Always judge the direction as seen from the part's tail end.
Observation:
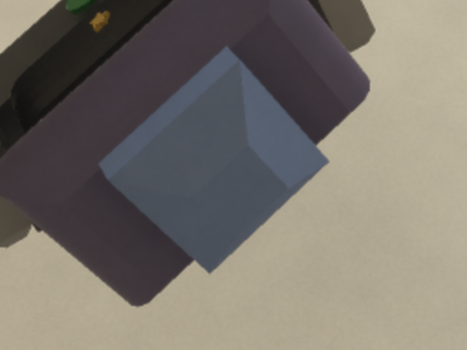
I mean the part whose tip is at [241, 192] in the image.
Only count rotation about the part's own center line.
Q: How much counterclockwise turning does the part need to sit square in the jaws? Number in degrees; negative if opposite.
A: 16
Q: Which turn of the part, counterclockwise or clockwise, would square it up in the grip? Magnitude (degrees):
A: Counterclockwise, 16 deg
